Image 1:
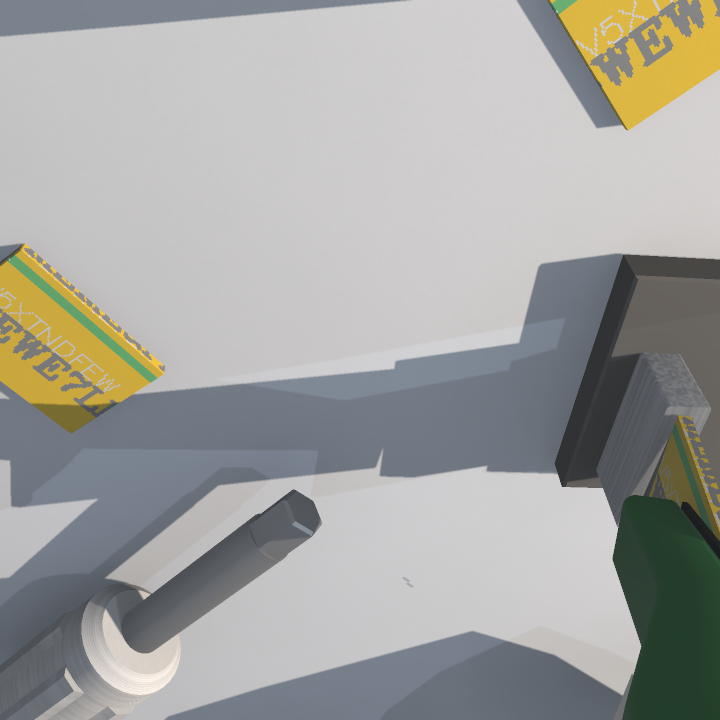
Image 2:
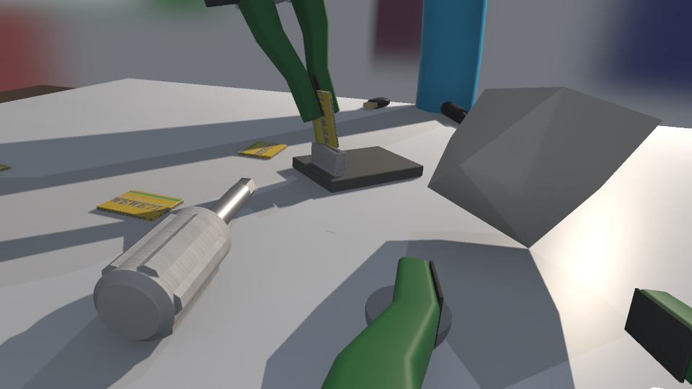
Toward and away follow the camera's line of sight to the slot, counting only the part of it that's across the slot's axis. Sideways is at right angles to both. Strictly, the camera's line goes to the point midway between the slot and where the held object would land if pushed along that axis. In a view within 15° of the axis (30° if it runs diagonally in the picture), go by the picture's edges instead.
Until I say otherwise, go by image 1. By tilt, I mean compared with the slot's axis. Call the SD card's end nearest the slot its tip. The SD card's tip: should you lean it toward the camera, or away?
toward
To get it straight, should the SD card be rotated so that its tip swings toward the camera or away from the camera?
Toward the camera
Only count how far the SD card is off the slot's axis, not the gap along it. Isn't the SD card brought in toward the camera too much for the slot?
Yes
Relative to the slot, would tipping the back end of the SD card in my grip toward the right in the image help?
Yes
